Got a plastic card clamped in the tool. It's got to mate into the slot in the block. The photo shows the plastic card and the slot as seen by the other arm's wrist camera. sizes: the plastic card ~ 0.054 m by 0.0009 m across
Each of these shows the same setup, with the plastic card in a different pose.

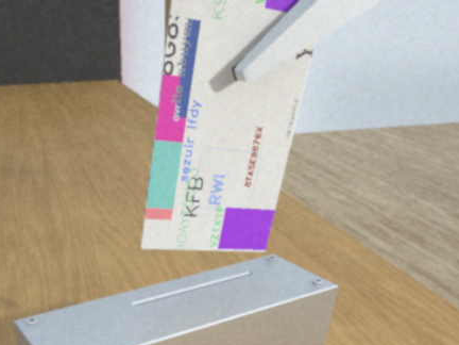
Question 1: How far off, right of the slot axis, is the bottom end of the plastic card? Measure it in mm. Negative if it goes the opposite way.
+2.9
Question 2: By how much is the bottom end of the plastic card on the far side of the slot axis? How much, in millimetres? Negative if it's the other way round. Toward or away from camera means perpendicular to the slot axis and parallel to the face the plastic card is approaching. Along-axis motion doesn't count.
+8.5
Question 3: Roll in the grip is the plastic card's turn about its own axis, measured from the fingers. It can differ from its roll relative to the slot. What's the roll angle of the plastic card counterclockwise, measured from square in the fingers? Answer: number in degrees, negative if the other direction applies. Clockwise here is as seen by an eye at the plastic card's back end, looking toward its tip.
-10
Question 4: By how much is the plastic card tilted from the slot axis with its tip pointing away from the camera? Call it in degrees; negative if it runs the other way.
-8
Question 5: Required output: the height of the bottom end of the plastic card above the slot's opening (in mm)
12.0 mm

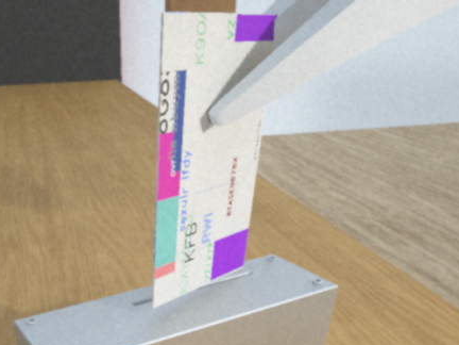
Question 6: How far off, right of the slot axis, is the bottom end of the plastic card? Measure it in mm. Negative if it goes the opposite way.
+2.1
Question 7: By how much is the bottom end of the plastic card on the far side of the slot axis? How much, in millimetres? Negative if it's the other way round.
-3.0
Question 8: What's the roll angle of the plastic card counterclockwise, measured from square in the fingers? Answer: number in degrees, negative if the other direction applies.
+23
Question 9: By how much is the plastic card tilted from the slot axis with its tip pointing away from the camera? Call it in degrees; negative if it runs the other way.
-1
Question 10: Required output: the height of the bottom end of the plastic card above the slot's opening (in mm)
2.0 mm

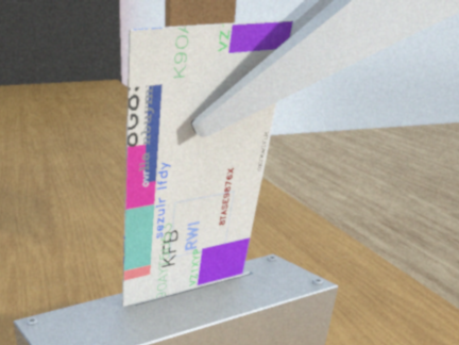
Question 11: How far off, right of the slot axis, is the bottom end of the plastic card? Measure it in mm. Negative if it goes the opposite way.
-4.0
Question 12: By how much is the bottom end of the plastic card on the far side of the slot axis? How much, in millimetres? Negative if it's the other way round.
-2.9
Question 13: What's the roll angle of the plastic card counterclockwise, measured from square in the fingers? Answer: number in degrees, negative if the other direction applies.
+16
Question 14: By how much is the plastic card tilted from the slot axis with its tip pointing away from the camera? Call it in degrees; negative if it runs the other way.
+6
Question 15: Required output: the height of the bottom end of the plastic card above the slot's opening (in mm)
0.3 mm

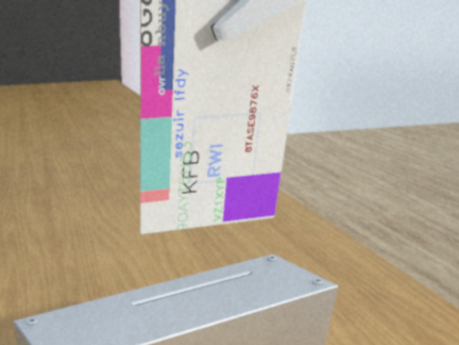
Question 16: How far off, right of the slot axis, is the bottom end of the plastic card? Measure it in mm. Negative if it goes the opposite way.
+3.8
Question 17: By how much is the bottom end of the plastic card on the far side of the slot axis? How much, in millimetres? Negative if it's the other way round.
+3.7
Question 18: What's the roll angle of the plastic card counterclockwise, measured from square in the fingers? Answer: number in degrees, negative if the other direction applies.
0
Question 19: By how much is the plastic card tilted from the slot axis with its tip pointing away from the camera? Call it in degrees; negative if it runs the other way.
0
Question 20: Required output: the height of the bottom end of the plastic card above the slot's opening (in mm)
23.6 mm

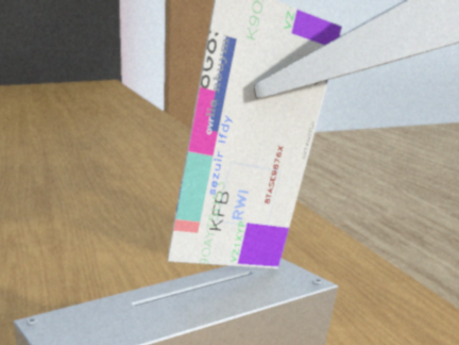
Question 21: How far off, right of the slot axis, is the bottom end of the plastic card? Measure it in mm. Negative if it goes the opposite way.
+11.2
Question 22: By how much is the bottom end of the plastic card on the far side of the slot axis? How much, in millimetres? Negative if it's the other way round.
+6.7
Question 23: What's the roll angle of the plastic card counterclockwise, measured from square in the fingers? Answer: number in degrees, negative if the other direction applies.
+23
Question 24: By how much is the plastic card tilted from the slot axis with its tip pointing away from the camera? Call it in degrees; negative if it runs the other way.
-14
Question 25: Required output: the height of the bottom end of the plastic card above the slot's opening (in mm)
7.0 mm
